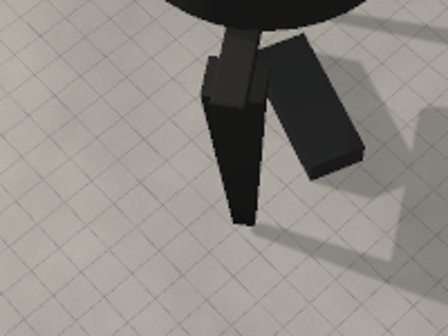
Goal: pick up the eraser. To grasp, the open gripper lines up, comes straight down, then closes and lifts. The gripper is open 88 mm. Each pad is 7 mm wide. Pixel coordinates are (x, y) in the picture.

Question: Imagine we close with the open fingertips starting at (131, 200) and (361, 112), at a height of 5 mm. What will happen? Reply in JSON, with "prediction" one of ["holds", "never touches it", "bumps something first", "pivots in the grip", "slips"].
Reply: {"prediction": "holds"}
